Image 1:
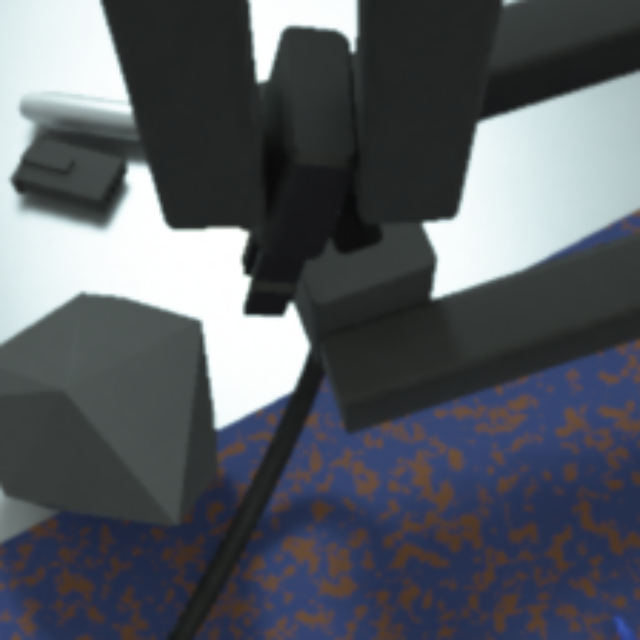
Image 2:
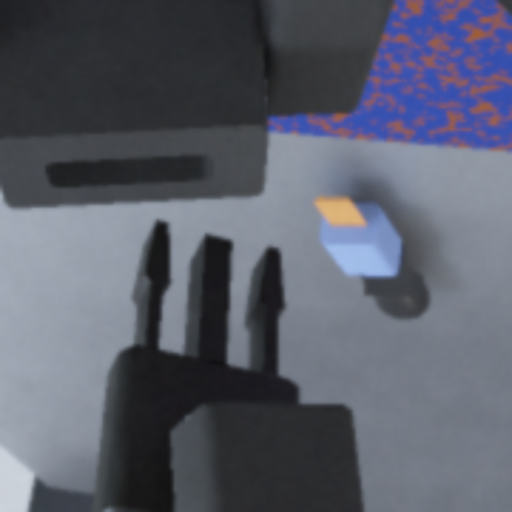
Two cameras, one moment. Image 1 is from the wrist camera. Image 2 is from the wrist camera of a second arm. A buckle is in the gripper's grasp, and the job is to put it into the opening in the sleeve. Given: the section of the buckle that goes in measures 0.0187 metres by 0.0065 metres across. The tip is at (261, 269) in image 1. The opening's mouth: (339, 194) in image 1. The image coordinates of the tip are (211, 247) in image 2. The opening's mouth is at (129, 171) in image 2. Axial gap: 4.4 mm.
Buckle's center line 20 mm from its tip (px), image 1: (287, 190)
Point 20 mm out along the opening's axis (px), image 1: (338, 133)
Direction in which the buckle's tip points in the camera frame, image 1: [-0.20, 0.53, 0.82]
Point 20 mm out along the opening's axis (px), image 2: (135, 330)
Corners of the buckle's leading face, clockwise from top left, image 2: (156, 219), (281, 248), (264, 275), (142, 247)
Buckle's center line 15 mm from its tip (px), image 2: (205, 346)
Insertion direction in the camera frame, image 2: [-0.03, -0.92, 0.40]
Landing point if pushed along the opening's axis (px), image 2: (209, 216)
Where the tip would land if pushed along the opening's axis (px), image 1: (263, 280)
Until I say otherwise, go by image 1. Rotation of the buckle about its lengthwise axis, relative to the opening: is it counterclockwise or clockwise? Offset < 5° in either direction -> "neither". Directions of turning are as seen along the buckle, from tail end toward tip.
Clockwise
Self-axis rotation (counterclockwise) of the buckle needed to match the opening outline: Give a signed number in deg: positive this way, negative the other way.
+18
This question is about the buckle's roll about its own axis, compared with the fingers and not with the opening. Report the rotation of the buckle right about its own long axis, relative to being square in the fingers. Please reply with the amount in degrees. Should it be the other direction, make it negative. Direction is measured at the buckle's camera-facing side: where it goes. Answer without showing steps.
+1
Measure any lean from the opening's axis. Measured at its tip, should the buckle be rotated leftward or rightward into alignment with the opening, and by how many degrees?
Rightward, 14°
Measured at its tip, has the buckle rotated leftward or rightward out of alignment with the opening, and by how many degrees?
Leftward, 14°
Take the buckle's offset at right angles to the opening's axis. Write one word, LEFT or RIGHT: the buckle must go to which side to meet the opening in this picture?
RIGHT
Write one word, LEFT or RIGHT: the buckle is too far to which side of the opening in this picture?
LEFT
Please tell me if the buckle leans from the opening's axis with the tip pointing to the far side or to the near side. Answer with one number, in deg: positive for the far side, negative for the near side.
-10
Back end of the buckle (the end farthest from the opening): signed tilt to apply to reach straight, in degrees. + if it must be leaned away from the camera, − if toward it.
-10°
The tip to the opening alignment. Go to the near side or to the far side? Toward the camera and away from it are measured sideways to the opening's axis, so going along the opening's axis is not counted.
Far side
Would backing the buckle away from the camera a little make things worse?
No
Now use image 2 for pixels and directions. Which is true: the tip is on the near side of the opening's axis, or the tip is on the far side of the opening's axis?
Far side
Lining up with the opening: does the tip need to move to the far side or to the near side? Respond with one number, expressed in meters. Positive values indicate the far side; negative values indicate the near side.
-0.0159
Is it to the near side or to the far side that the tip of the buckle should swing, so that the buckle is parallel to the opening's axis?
Near side
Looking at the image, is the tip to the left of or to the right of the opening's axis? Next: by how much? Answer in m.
0.0097 m right
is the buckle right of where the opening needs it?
yes
